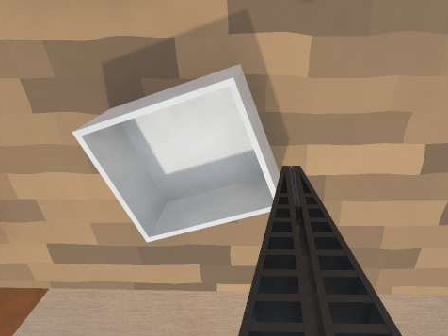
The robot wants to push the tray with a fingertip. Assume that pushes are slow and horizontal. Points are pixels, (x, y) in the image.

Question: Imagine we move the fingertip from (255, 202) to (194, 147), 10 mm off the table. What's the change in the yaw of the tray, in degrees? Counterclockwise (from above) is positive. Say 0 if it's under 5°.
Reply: 0
